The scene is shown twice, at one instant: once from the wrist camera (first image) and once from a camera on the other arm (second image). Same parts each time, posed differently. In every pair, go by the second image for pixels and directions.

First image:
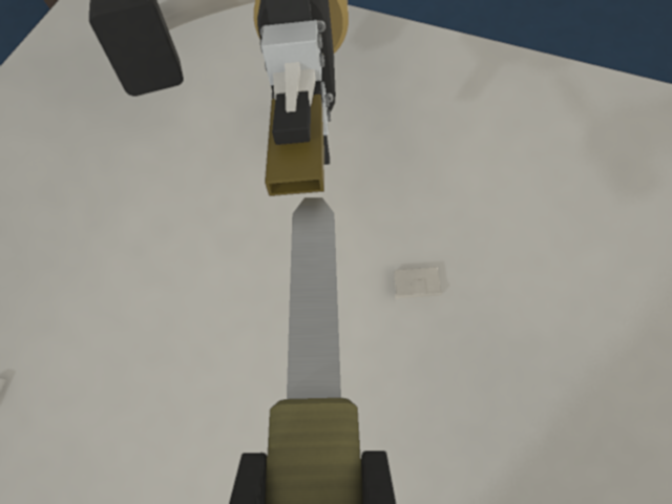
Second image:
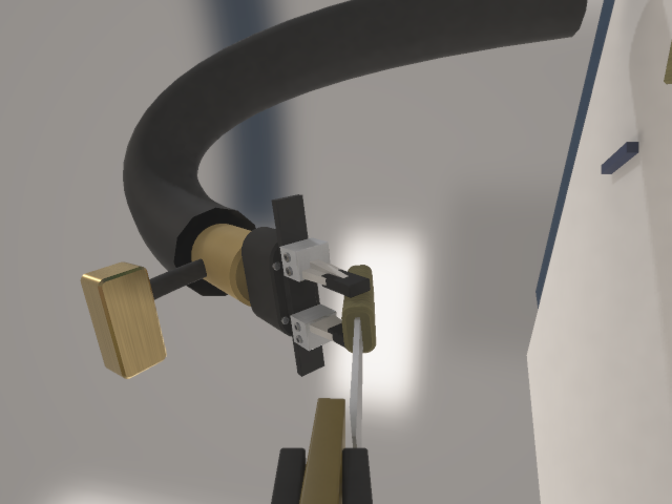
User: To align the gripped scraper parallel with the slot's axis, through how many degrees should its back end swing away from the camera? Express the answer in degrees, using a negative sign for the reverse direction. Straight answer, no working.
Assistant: 0

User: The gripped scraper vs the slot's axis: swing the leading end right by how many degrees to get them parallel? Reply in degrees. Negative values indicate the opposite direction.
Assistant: 0

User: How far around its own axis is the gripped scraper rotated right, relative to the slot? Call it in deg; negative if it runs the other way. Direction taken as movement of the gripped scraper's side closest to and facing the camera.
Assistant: -6

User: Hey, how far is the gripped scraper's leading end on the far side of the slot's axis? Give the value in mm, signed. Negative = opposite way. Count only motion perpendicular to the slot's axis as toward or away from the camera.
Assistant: +5

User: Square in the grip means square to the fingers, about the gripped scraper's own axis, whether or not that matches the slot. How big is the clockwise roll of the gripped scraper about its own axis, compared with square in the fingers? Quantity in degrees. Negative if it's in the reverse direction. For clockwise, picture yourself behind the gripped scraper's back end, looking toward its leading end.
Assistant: 0

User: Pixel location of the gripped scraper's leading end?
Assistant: [354, 445]

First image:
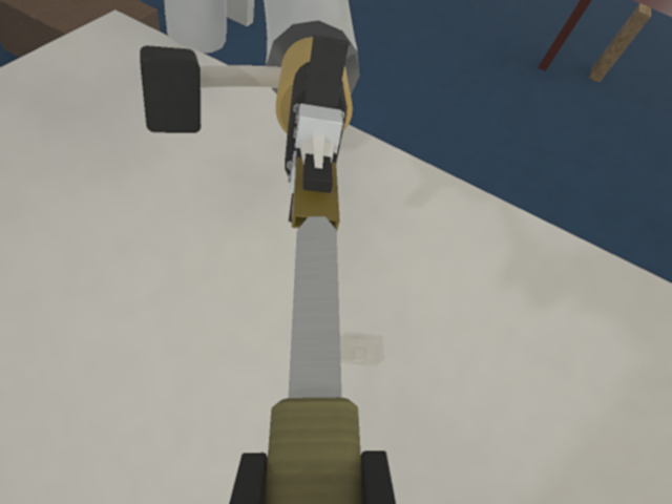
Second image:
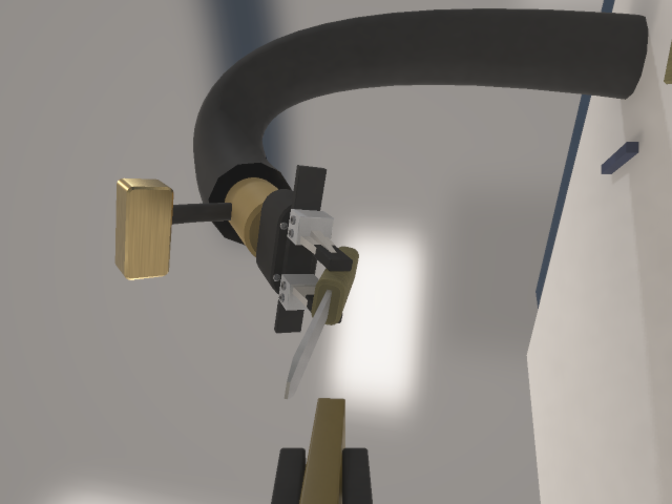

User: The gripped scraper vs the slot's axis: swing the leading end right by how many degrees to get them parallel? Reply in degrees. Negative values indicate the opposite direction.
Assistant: +5

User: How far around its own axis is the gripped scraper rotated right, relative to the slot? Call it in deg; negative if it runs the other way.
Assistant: +10

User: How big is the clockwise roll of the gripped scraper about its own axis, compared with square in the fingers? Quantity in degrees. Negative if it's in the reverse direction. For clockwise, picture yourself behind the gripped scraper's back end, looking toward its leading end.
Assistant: 0

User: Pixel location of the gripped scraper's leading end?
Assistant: [287, 390]
